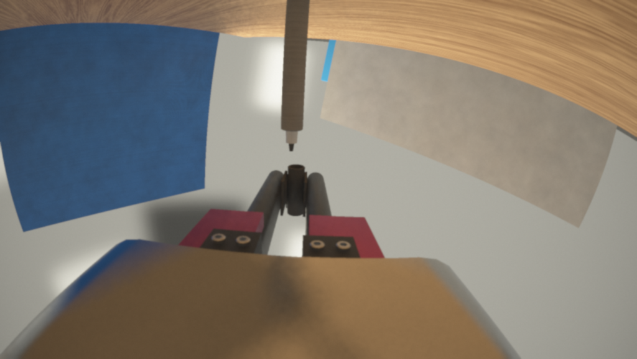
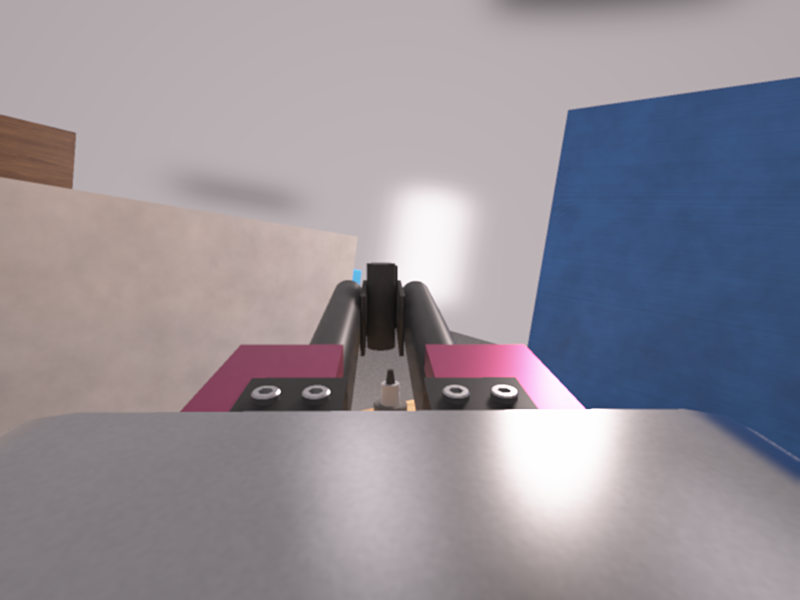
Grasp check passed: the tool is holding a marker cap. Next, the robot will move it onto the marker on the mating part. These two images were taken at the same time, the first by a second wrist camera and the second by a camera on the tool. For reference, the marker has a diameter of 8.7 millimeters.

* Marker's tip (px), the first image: (291, 150)
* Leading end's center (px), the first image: (296, 166)
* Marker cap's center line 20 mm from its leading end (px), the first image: (295, 192)
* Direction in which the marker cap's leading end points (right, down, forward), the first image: [0.06, -0.94, -0.35]
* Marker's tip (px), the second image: (390, 369)
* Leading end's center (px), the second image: (381, 347)
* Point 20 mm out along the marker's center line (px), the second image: (390, 325)
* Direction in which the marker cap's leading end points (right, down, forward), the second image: [0.00, 0.99, 0.14]
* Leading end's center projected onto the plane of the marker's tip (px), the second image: (381, 371)
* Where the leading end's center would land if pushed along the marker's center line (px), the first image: (296, 151)
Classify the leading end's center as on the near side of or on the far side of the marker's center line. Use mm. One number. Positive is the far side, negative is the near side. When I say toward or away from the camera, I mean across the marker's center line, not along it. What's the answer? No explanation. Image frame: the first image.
-2.1
